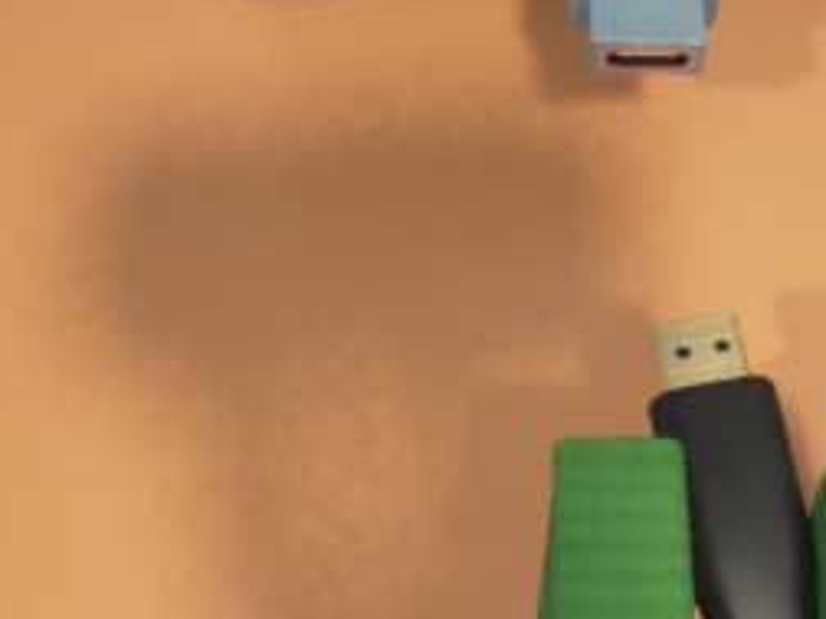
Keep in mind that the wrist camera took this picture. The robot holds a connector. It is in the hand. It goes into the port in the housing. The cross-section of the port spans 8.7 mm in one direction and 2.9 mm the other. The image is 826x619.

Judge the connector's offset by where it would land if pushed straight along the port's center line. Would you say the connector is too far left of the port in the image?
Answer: No
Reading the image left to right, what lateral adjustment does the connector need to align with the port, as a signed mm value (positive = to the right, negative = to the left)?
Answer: -3.3 mm
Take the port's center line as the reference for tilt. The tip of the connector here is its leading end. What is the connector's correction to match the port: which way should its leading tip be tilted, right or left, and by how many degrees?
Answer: Right, 11.0 degrees
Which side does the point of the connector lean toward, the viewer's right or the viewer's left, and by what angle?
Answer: The viewer's left, 11.0°
